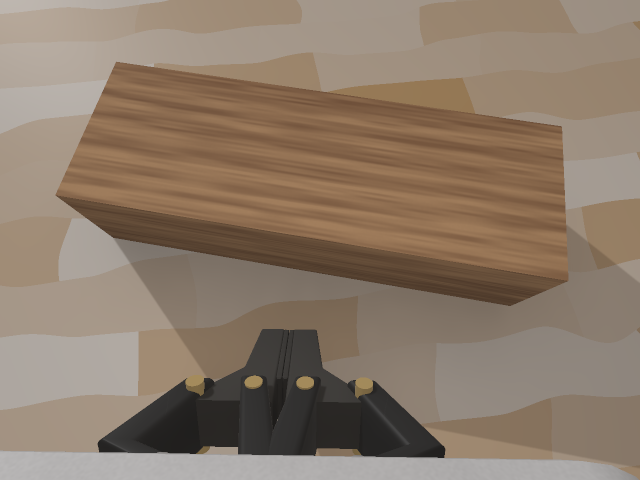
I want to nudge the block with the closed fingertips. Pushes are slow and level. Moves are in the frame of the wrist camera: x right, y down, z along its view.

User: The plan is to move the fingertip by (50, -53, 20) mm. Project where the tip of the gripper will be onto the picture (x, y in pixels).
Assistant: (423, 196)

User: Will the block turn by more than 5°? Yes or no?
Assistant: Yes
